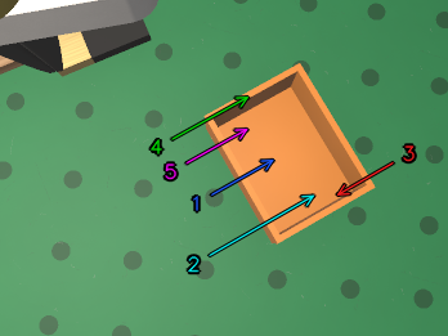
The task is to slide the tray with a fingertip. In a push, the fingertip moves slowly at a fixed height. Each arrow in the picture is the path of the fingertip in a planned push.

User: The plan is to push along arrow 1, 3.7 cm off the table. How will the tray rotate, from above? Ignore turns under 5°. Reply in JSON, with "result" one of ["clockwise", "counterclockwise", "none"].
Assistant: {"result": "none"}
